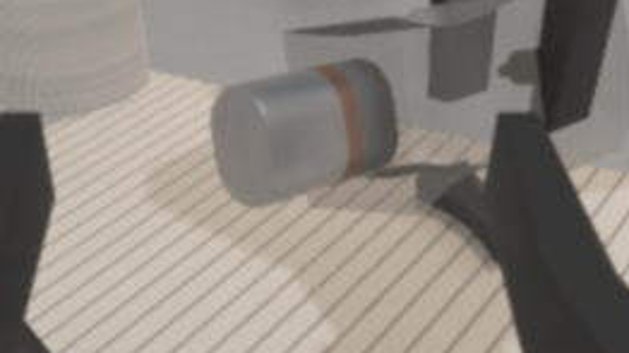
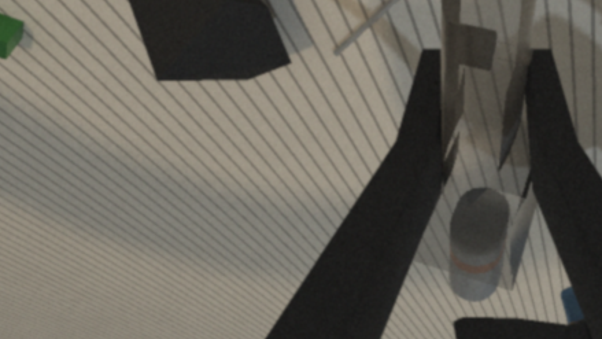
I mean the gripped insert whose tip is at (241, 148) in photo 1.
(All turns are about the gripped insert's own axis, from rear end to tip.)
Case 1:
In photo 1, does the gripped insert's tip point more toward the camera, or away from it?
Toward
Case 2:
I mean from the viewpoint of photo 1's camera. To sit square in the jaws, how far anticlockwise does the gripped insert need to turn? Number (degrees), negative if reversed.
-17
